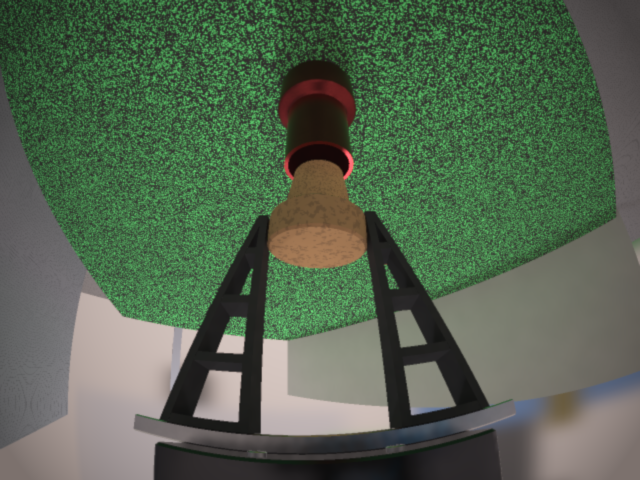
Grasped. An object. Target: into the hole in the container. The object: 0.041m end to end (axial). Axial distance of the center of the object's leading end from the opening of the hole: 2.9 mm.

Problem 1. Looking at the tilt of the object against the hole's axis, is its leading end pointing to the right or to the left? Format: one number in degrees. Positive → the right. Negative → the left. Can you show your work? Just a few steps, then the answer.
Leading end at [318, 176]
30 mm back along its center line: [317, 228]
If it were straight, that would be at [320, 228]
The difference has a component of 2.7 px to the left
At about 2.25 px/mm, that's 2.7 / 2.25 = 1.2 mm
Its tail end leans asin(1.2 / 30) = 2° that way, so its leading end points to the right
Answer: 2
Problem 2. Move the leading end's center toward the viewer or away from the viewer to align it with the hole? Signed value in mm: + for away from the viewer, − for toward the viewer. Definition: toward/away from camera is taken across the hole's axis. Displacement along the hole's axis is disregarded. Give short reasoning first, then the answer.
Leading end at [318, 176], hole at [318, 166]
Gap along the axis ≈ 2.9 mm
Pushed straight in, it lands at [318, 172]
Its miss has a component of 5.7 px away from the viewer
Scale that way ≈ 1.32 px/mm
Offset = 5.7 / 1.32 = 4.3 mm
Answer: -4.3
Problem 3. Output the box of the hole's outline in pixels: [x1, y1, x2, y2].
[287, 144, 349, 185]
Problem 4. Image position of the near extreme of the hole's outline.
[318, 143]
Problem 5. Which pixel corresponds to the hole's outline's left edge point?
[287, 167]
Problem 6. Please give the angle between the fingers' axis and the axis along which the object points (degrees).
13°
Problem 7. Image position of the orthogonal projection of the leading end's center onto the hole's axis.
[318, 170]
